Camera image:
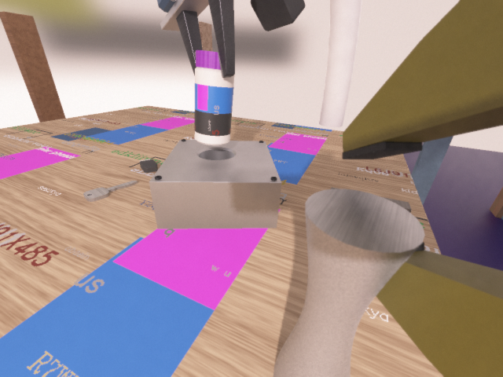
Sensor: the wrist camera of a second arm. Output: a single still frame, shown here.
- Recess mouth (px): (216, 153)
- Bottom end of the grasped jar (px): (212, 140)
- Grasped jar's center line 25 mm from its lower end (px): (213, 114)
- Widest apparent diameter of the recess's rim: 36 px
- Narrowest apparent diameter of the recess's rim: 12 px
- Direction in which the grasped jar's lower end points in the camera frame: [-0.11, 0.89, 0.45]
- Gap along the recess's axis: 14.1 mm
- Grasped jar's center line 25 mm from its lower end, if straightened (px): (211, 114)
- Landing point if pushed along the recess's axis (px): (213, 154)
